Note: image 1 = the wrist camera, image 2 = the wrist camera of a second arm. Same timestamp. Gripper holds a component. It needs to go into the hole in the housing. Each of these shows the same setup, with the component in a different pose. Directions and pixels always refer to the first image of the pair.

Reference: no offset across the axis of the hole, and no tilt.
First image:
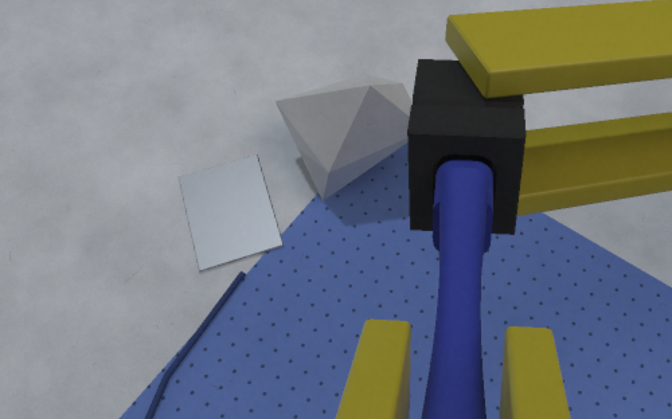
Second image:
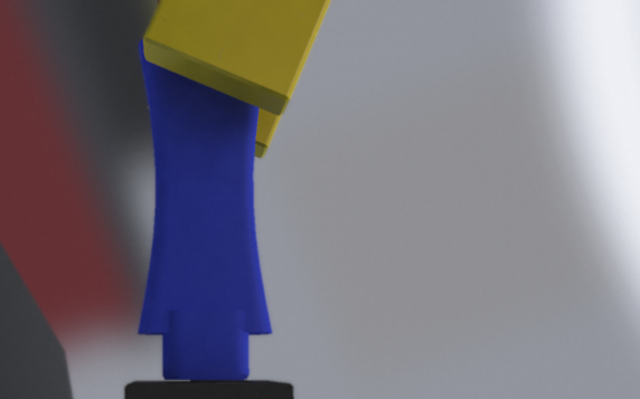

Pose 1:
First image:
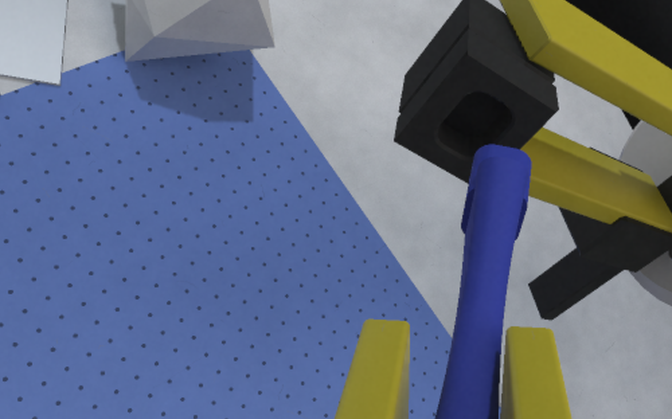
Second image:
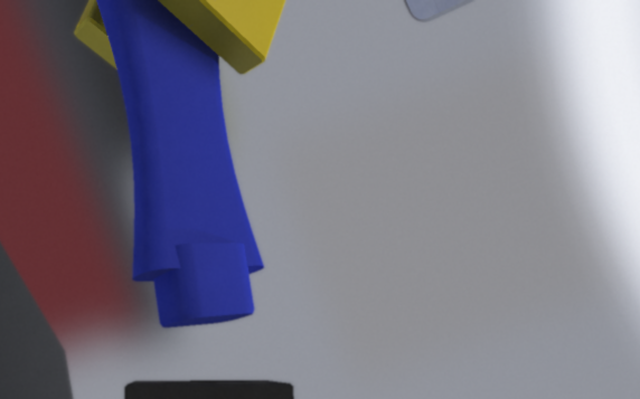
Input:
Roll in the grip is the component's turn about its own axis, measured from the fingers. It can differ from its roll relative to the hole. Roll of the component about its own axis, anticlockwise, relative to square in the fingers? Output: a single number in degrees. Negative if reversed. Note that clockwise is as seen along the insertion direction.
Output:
-6
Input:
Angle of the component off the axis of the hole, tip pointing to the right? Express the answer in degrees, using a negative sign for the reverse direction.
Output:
6
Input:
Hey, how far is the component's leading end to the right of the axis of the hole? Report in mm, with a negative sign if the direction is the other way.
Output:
4.2
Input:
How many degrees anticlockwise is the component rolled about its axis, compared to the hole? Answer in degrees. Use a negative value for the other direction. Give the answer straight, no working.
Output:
28
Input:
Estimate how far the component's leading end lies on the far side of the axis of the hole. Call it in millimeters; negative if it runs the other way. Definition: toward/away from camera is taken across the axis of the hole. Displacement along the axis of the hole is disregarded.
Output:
3.0
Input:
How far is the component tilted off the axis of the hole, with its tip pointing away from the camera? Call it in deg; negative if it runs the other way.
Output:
-5

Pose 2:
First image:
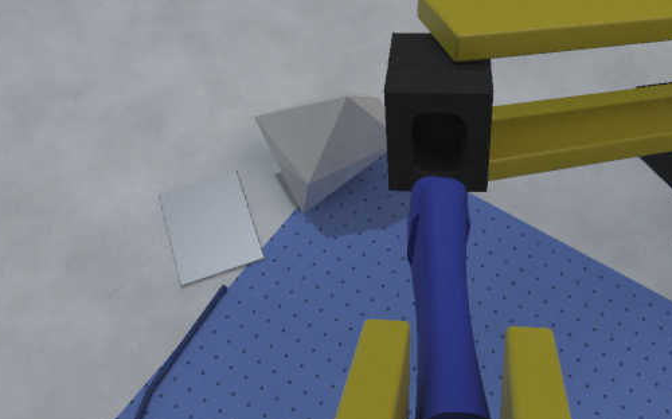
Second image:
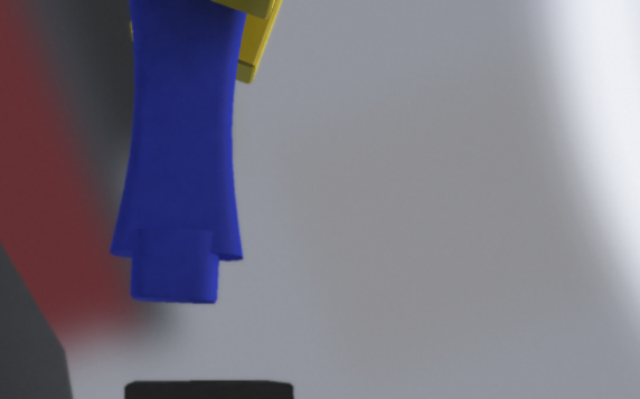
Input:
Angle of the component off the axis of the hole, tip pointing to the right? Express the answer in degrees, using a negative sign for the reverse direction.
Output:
-3
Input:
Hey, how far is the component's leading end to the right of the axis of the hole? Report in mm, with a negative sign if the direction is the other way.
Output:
0.0
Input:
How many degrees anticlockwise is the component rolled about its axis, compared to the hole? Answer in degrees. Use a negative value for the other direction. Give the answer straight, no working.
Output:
-8
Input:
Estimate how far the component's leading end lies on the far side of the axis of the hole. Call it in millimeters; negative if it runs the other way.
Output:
4.4
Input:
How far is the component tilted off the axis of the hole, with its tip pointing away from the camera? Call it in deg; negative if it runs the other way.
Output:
3

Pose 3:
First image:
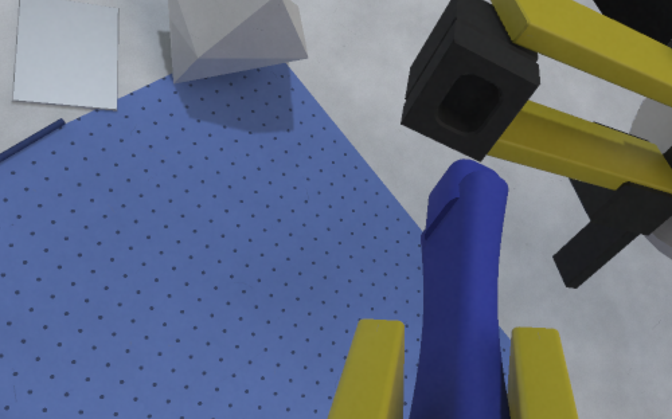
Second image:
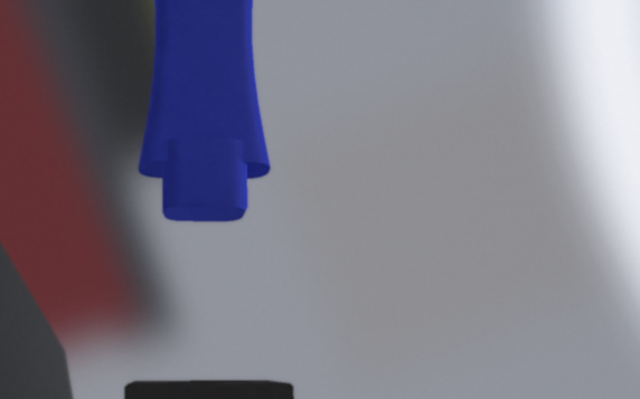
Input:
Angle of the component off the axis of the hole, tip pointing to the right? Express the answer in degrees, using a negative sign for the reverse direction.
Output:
0
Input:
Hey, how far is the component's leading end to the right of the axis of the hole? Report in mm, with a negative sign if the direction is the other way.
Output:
0.0
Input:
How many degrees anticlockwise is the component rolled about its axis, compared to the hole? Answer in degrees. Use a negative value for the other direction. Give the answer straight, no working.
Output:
0
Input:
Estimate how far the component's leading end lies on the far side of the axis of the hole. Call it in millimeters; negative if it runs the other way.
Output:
0.0
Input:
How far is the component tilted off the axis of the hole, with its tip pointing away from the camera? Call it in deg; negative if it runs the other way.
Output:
0

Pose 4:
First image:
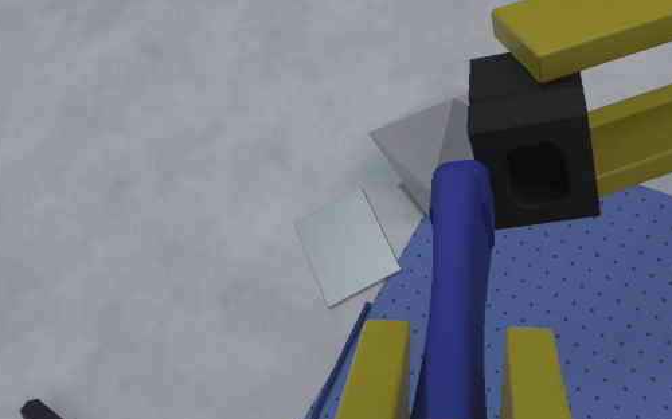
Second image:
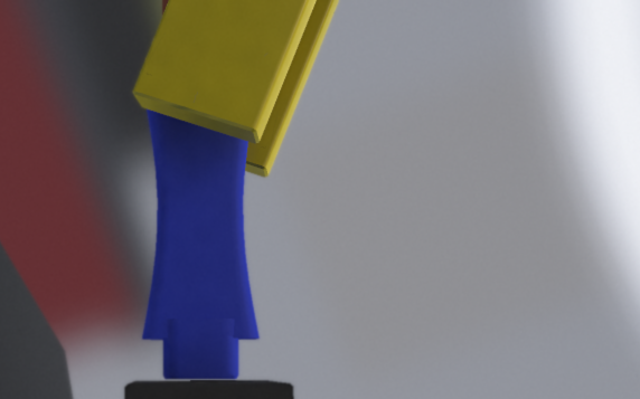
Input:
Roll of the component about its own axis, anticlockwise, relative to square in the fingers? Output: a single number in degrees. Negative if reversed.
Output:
11
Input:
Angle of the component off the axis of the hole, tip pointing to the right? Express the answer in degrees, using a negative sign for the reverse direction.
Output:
0
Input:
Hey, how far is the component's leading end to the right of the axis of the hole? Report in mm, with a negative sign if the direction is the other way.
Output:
-11.8
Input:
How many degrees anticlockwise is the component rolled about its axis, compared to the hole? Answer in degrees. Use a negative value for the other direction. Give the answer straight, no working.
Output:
-3
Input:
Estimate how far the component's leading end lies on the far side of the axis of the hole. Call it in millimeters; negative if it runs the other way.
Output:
2.0
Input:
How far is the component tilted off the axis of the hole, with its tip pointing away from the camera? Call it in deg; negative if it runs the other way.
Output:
0

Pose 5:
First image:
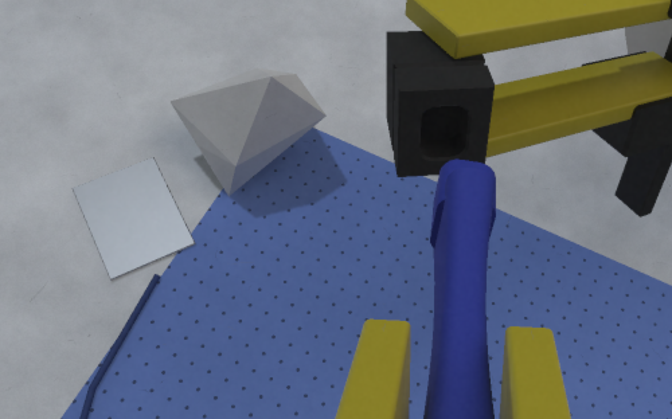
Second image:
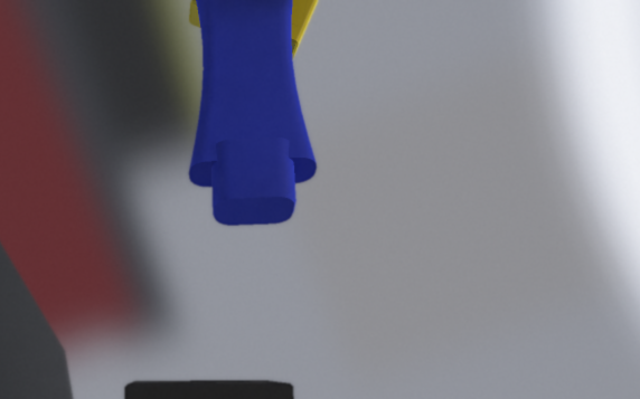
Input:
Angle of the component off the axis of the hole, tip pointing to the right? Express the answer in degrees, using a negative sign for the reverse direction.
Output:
12
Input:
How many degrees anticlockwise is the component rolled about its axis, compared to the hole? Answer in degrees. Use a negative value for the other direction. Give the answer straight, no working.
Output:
-6
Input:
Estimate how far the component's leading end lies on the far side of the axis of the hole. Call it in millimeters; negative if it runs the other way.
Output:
-7.5
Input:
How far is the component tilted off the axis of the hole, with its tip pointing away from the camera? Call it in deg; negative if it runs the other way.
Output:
4
